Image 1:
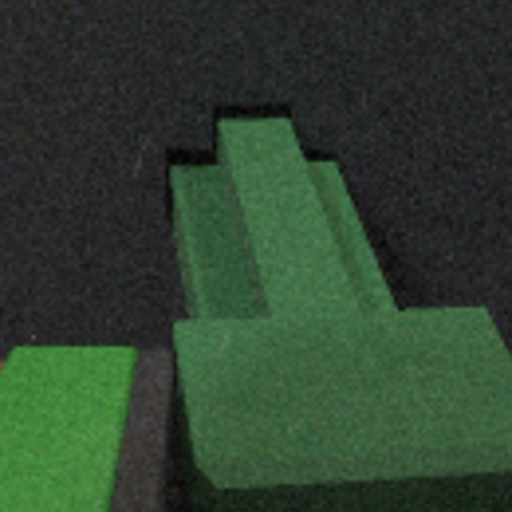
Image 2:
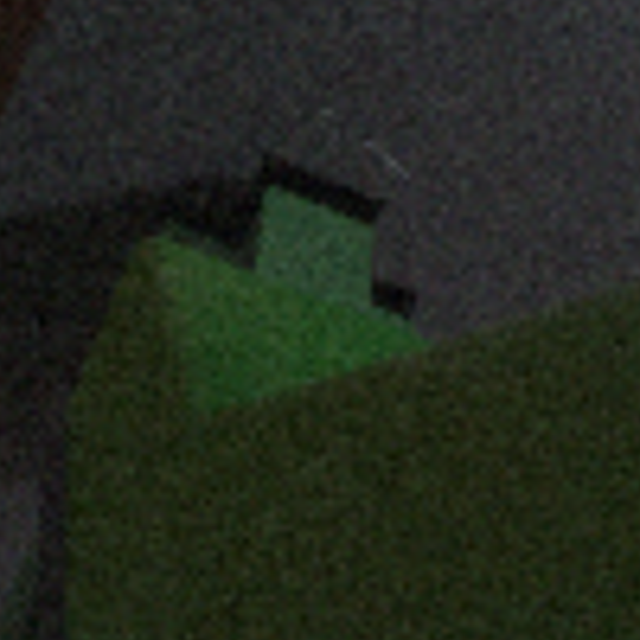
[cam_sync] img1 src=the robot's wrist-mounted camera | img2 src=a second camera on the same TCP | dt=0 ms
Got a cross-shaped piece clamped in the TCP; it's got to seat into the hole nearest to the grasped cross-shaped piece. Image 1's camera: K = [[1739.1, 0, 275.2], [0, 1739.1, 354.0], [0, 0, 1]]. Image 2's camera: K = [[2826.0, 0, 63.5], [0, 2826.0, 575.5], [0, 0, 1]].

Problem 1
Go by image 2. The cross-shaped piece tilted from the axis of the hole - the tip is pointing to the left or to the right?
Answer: Right
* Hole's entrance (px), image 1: (251, 187)
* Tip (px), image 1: (253, 196)
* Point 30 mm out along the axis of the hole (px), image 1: (245, 324)
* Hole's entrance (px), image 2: (267, 302)
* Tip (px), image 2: (268, 319)
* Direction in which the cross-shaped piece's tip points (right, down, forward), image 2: [0.12, -0.48, 0.87]
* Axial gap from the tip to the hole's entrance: 2.3 mm
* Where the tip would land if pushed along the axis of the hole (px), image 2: (265, 305)
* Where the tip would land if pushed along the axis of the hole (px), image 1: (253, 187)
